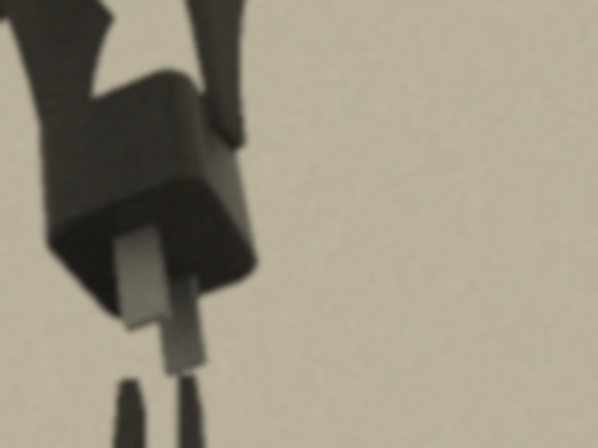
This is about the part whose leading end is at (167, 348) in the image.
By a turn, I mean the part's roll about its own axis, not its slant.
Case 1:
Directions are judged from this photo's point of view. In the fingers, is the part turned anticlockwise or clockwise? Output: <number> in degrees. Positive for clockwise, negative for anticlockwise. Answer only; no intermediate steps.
8
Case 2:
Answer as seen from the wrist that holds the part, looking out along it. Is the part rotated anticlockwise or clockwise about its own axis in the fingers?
Anticlockwise
